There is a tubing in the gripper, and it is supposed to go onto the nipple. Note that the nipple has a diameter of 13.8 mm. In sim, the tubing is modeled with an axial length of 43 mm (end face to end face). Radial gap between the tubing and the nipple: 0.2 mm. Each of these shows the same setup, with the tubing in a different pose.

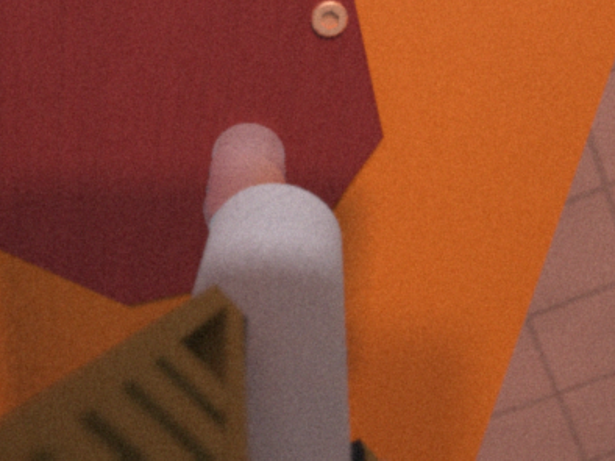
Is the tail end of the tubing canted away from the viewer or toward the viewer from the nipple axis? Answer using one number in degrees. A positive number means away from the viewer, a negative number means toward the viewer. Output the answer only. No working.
-1
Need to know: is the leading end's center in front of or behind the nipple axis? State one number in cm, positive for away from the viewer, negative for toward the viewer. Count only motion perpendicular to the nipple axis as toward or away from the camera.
-0.6
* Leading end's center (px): [275, 240]

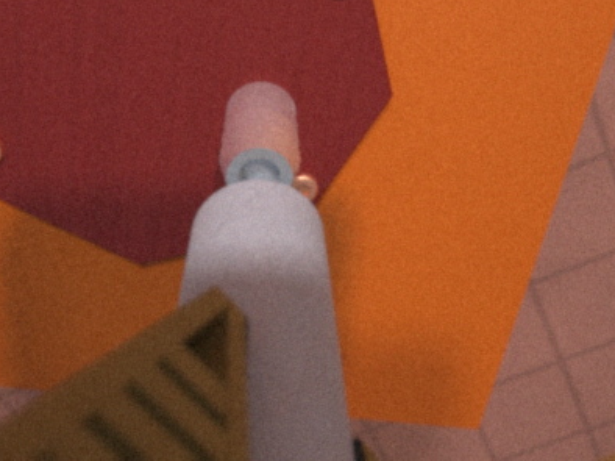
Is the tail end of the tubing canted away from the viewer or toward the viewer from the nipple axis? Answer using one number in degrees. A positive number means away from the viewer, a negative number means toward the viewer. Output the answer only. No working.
0
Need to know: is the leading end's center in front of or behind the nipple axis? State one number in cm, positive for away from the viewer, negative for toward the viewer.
0.0
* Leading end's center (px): [257, 236]
